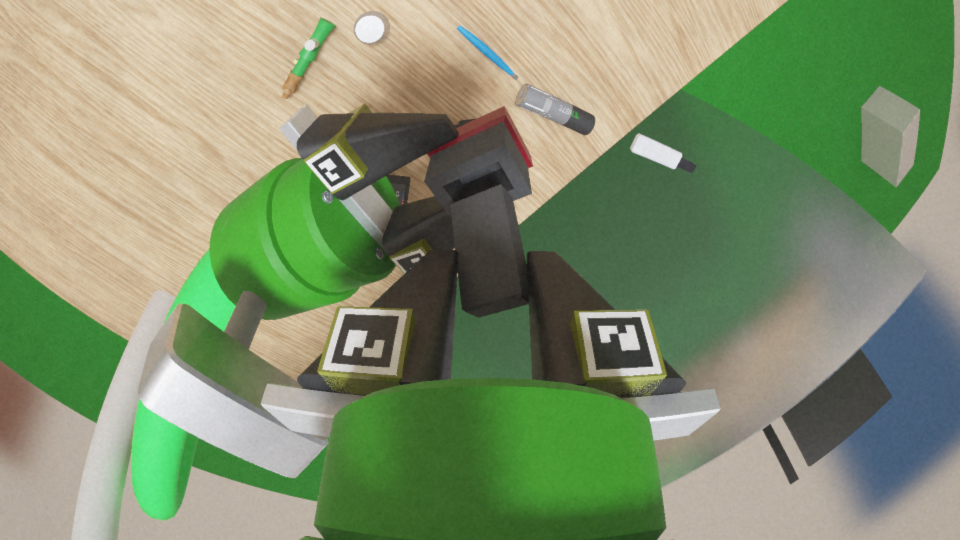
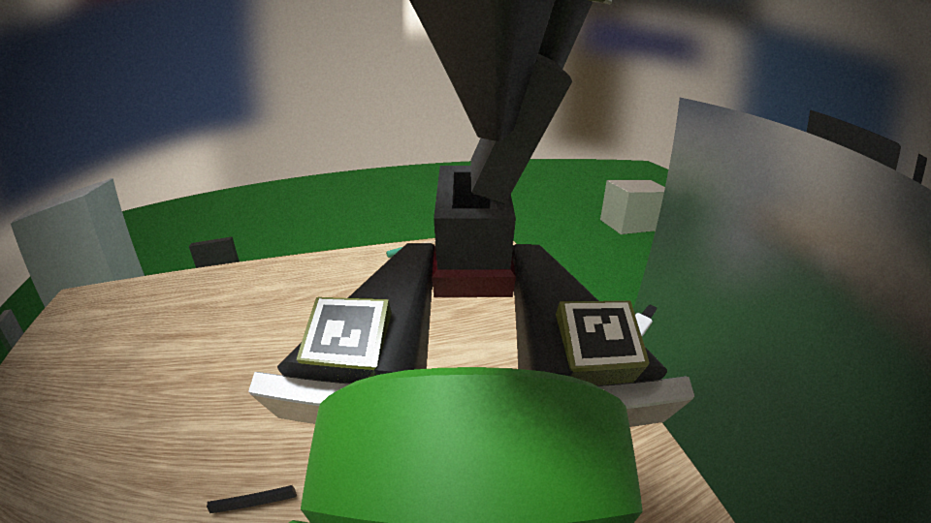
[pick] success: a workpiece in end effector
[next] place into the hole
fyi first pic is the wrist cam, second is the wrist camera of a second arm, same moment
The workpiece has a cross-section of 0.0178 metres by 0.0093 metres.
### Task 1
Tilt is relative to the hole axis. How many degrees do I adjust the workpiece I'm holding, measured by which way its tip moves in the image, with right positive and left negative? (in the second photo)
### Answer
21°
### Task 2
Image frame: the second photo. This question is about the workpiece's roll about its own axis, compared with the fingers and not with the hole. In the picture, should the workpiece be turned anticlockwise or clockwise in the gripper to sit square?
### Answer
clockwise
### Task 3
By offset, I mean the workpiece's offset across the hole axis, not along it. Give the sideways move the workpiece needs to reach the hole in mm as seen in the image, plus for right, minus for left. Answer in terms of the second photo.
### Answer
-3.3 mm
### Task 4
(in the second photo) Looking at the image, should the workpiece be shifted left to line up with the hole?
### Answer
Yes
